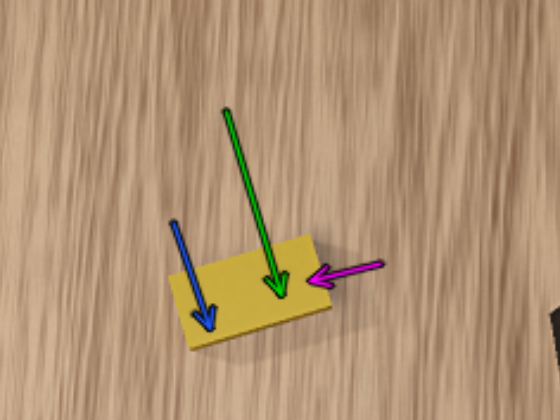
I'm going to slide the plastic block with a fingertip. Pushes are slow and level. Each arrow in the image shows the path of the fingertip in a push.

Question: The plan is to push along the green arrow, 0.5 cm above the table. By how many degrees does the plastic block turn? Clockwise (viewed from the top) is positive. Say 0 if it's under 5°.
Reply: 26
